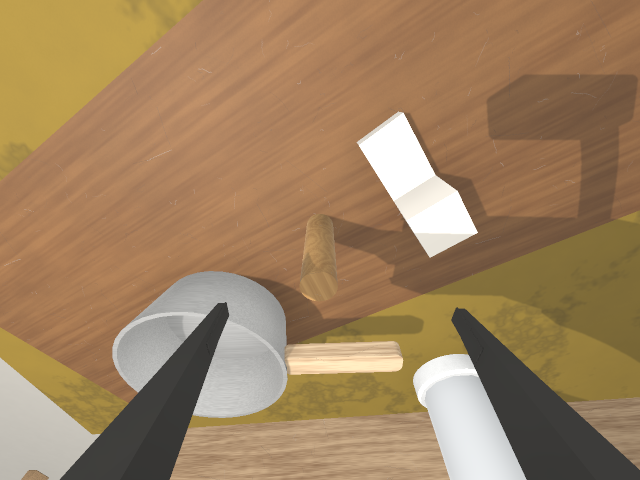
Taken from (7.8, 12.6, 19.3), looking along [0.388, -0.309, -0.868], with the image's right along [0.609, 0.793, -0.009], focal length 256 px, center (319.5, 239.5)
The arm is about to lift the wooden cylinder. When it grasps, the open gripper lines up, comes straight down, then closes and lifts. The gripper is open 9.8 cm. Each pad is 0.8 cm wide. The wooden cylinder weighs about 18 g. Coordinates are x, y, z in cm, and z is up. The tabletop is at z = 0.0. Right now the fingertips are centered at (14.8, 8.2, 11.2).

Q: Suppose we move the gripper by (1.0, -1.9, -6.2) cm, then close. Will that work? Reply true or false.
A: true

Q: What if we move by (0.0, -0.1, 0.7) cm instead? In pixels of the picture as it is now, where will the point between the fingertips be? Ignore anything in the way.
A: (339, 324)

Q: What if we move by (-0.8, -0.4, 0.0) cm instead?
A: (322, 304)

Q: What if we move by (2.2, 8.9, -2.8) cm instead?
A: (523, 207)

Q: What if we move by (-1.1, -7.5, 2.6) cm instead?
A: (182, 419)
